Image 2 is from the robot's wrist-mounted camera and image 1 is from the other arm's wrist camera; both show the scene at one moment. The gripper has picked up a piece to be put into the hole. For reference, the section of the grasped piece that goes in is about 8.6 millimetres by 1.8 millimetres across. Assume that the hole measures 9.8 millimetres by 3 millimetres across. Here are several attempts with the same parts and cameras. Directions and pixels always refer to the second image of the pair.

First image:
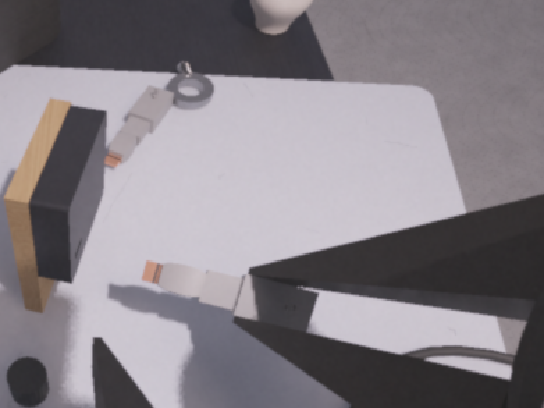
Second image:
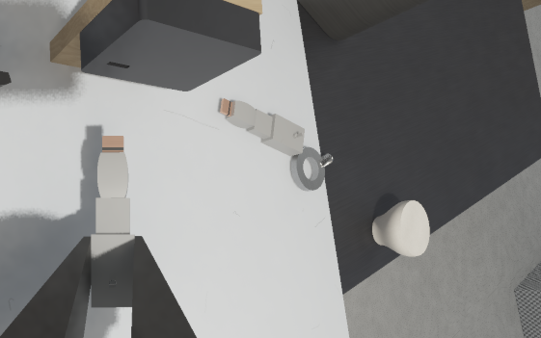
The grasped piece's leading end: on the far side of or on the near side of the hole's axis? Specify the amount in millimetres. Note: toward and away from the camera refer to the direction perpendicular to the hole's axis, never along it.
1.9 mm to the near side

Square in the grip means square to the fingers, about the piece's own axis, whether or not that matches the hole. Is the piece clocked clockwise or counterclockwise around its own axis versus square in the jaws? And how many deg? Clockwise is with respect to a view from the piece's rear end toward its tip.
0°

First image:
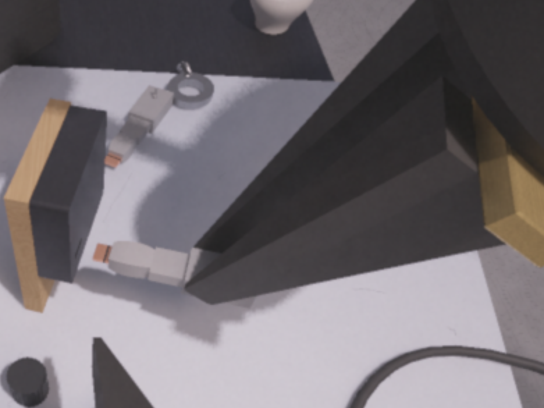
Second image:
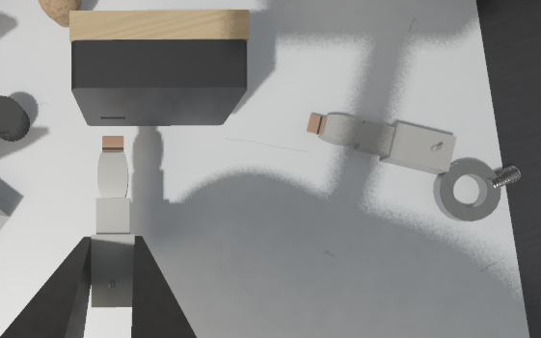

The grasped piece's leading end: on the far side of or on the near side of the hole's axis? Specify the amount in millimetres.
0.0 mm

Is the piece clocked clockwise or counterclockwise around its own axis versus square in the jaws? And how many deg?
0°

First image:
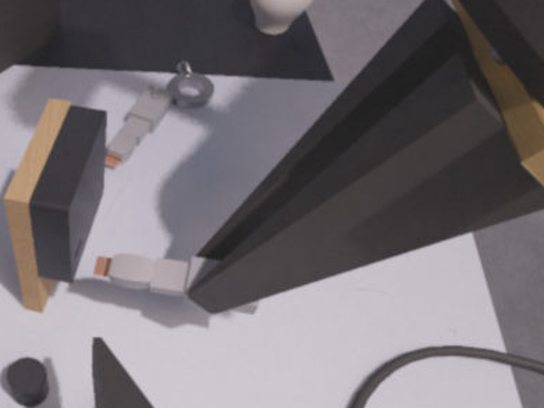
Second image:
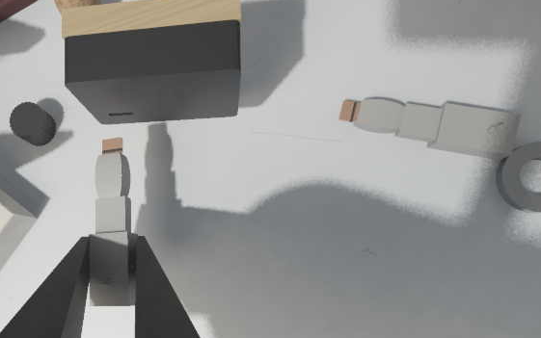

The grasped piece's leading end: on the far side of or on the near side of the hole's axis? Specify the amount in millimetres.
4.5 mm to the far side

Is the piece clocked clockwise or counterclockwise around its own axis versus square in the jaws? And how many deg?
23° counterclockwise

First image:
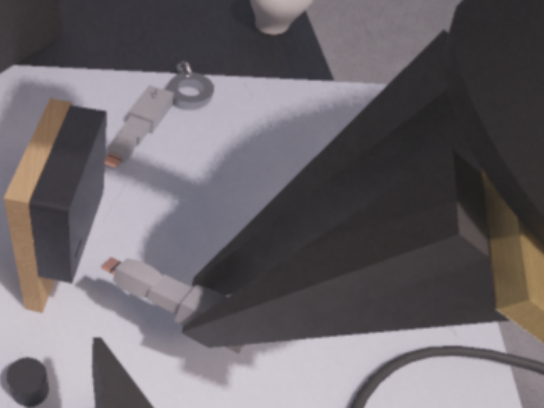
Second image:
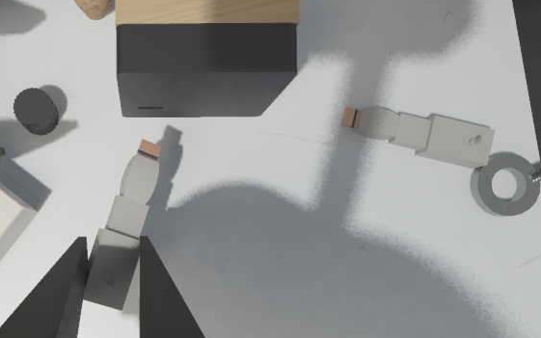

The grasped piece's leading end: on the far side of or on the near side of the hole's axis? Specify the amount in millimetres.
6.4 mm to the far side

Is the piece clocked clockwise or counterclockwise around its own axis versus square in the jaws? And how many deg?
19° clockwise
